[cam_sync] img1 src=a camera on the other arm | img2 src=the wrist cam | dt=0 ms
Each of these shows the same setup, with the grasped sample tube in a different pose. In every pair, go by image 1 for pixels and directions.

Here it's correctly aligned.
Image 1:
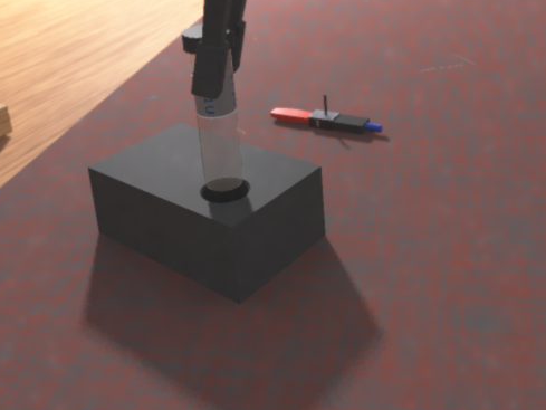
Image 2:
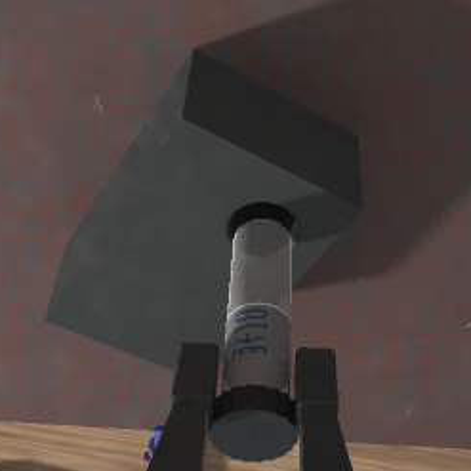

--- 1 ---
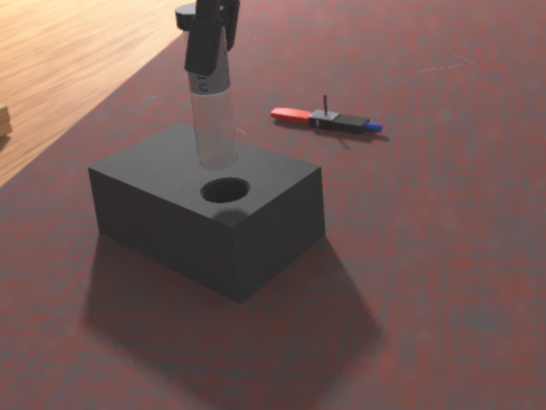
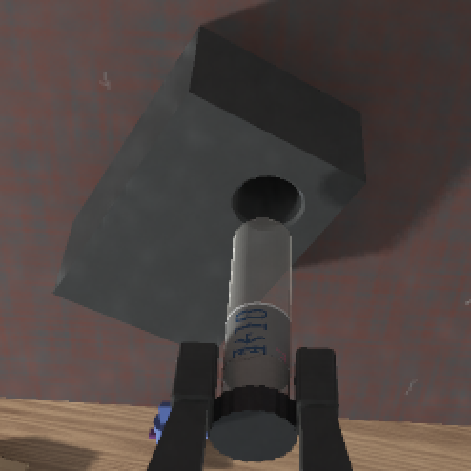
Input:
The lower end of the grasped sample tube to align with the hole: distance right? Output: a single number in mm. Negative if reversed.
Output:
1
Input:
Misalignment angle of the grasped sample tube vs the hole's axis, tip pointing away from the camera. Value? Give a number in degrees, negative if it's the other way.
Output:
0
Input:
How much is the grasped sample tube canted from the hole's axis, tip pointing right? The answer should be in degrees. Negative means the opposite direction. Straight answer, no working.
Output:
0
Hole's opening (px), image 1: [225, 189]
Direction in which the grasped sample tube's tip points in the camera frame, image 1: [0.08, 0.95, 0.29]
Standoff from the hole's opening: 9 mm
